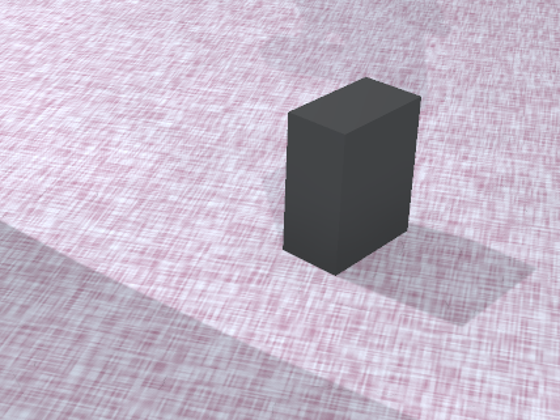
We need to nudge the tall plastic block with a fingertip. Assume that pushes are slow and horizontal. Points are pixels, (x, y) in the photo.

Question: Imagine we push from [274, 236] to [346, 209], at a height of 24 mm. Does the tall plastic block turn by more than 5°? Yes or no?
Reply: Yes
